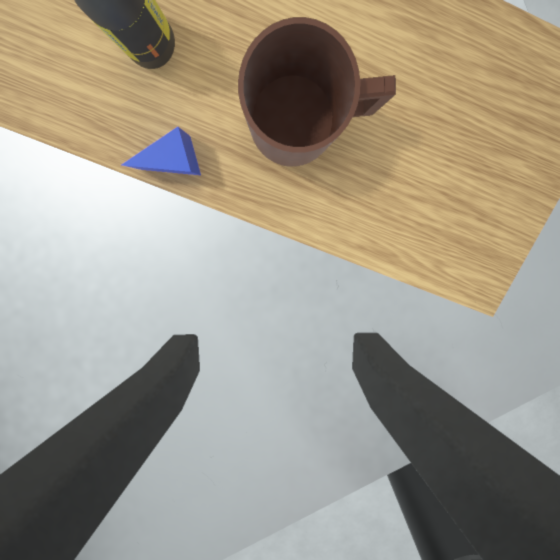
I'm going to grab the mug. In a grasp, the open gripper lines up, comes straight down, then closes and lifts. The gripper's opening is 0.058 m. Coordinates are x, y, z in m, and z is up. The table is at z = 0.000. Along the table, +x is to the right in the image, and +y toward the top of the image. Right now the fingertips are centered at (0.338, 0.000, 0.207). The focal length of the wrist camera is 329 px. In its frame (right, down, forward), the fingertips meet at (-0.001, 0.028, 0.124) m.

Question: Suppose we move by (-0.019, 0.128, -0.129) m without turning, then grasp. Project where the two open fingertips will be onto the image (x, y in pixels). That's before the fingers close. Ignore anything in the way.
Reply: (203, 90) and (290, 90)

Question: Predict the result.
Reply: It's held firmly, and lifts cleanly.
